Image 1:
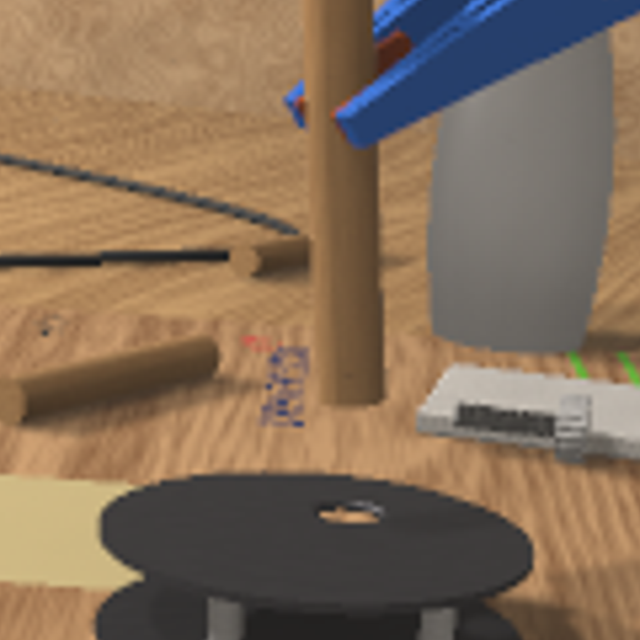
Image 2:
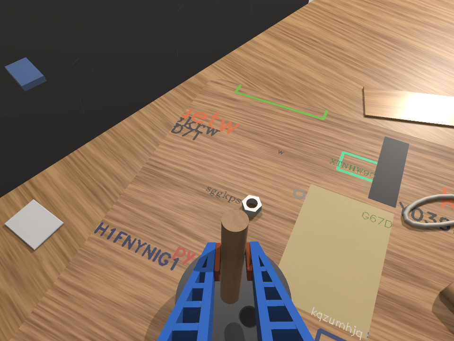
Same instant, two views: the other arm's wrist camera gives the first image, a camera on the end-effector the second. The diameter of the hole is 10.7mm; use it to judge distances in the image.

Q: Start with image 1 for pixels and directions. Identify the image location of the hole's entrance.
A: (348, 511)
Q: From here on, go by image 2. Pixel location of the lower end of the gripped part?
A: (230, 294)
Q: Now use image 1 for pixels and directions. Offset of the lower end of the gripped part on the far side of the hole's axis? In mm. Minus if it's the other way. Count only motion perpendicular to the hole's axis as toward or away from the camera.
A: -12.3
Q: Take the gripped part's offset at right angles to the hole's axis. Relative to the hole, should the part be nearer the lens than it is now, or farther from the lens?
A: Farther
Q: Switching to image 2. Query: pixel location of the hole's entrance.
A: (249, 316)
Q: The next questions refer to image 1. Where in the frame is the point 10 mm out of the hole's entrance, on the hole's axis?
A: (353, 450)
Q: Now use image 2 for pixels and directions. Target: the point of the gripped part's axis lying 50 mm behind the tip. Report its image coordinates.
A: (233, 244)
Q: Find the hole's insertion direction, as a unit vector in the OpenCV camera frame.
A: [0.01, 0.59, 0.81]
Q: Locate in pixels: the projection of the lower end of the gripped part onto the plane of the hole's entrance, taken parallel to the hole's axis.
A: (230, 305)
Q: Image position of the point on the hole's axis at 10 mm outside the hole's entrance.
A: (249, 312)
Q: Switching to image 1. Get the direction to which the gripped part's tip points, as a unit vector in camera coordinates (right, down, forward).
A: [0.02, 0.95, 0.30]
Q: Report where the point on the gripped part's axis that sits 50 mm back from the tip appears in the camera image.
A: (339, 69)
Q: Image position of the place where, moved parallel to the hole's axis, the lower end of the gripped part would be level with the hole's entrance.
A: (341, 533)
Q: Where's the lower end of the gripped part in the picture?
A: (351, 399)
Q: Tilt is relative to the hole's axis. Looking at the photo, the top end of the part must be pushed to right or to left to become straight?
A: right
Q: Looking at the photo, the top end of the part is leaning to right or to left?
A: left
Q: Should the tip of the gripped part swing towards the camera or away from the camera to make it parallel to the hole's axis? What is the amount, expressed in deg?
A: Towards, 1°
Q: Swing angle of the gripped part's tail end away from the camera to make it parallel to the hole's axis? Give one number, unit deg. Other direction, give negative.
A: 1
